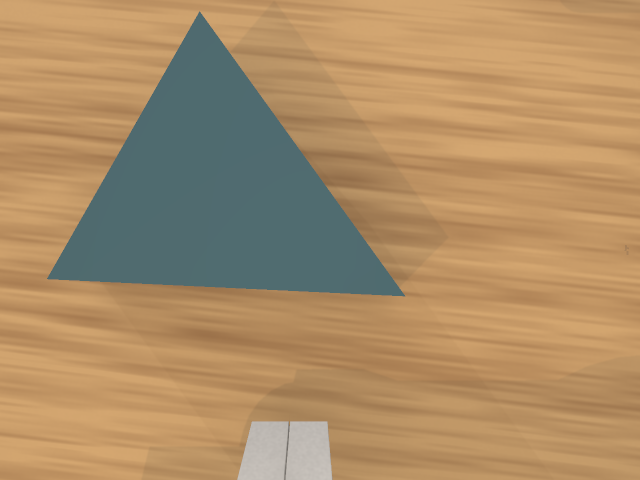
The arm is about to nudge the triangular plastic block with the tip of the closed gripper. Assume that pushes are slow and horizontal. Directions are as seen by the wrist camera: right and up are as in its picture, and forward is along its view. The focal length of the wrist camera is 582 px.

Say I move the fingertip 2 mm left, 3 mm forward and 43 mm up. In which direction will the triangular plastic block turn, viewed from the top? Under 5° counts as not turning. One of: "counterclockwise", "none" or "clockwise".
counterclockwise

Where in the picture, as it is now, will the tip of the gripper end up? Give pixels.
(283, 242)

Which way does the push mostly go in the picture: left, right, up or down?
up

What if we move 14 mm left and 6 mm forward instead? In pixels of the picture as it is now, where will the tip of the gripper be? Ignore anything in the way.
(228, 439)
